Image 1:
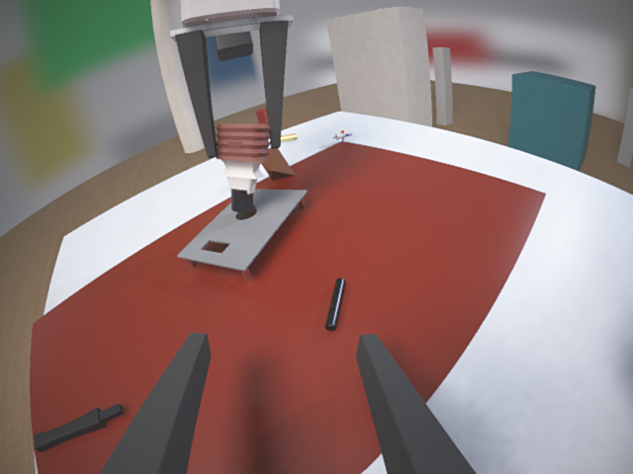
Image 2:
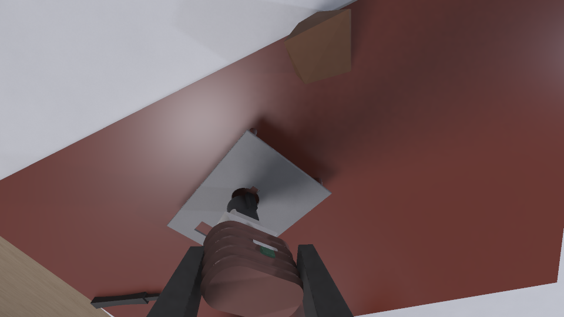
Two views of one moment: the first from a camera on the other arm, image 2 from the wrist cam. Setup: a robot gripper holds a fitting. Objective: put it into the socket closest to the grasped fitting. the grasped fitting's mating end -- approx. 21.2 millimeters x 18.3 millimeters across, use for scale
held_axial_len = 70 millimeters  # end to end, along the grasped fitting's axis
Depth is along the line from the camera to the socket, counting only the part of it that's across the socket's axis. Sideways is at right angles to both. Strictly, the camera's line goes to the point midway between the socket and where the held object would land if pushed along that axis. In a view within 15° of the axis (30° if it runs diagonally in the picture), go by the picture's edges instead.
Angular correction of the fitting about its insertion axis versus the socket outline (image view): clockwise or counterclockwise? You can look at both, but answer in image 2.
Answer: clockwise

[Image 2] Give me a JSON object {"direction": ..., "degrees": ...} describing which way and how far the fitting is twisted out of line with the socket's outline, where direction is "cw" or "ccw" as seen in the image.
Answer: {"direction": "ccw", "degrees": 5}

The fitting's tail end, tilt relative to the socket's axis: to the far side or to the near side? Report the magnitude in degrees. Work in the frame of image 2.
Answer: 15° to the near side

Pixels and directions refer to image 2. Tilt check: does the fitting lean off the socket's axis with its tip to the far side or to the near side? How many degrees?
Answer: 15° to the far side

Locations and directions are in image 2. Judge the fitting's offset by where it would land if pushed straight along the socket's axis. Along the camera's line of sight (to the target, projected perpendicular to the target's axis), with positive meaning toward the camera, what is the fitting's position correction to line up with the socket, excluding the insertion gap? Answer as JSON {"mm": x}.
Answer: {"mm": 2}

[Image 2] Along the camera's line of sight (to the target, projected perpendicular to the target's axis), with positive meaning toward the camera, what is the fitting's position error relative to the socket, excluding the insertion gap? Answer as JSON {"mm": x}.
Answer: {"mm": -2}

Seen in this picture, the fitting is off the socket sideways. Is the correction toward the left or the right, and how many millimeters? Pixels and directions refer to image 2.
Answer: Toward the right, 1 mm

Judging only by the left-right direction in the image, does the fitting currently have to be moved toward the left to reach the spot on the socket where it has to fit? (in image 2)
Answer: No

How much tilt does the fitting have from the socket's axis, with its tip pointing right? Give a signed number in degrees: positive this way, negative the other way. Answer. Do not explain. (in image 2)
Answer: -14

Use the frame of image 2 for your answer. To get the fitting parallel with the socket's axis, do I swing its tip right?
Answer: Yes
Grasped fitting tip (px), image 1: (242, 209)
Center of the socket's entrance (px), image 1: (246, 213)
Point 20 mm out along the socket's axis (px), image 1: (239, 193)
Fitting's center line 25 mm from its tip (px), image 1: (242, 179)
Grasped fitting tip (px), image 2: (241, 207)
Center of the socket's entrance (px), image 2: (245, 199)
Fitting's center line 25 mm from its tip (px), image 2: (245, 229)
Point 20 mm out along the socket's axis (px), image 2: (239, 220)
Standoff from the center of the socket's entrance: 6 mm
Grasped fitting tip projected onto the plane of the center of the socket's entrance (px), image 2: (242, 201)
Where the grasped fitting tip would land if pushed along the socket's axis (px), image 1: (244, 215)

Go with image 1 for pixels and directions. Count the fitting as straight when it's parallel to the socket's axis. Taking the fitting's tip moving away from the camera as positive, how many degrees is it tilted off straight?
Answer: -10°
